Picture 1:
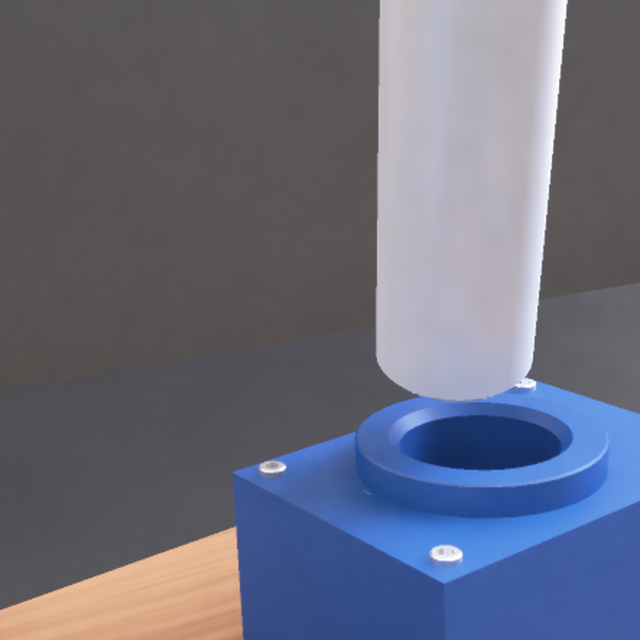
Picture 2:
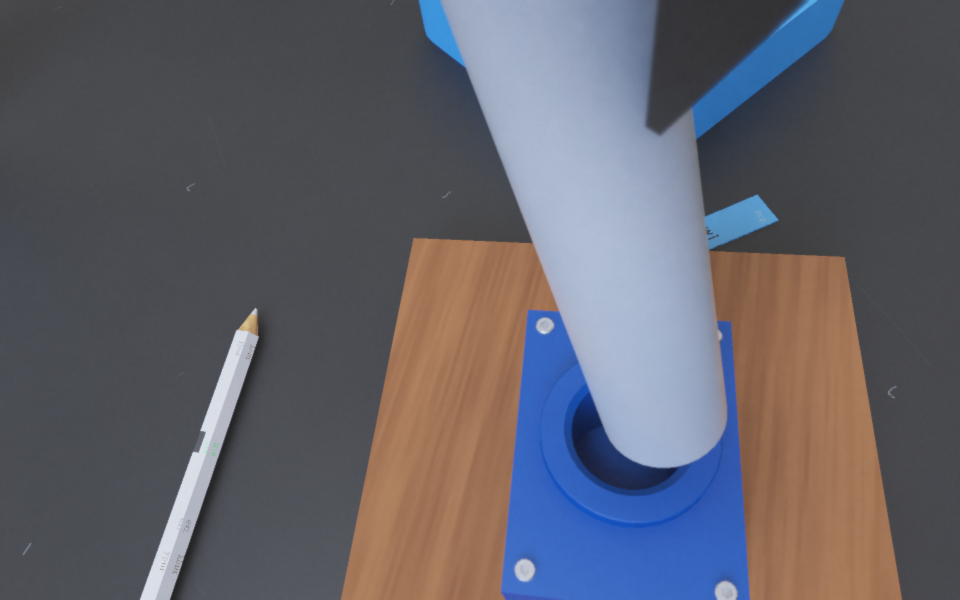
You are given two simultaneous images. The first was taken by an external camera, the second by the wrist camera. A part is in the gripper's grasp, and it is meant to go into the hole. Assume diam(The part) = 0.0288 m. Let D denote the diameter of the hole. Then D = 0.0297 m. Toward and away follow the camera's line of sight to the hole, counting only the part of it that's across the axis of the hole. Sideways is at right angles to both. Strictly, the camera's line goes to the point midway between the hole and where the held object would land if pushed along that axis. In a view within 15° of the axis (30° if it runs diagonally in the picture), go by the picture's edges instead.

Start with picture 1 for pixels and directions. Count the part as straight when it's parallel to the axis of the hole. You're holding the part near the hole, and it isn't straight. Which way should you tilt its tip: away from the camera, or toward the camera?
toward
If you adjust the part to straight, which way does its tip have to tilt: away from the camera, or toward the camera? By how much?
Toward the camera, 17.3 degrees
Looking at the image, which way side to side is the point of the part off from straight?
Left
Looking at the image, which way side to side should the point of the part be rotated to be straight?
Right
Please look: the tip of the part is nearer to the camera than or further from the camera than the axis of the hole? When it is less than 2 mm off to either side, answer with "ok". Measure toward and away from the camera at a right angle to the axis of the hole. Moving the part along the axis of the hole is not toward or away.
Further
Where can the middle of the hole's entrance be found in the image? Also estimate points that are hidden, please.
(479, 434)
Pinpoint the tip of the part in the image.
(453, 361)
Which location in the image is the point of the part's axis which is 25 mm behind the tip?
(459, 248)
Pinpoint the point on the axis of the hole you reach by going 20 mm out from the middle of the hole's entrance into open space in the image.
(479, 332)
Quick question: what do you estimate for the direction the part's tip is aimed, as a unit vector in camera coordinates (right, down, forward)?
[0.06, 0.81, 0.58]
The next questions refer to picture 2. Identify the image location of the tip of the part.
(664, 416)
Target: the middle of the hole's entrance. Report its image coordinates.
(629, 430)
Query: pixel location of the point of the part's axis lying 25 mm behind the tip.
(649, 356)
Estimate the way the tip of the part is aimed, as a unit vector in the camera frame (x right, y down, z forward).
[0.32, 0.63, 0.71]
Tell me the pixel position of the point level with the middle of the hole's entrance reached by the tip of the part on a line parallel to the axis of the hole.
(657, 432)
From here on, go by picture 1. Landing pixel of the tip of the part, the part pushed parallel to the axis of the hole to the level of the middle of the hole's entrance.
(453, 423)
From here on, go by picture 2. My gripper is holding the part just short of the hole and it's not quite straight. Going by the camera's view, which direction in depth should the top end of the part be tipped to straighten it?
Toward the camera
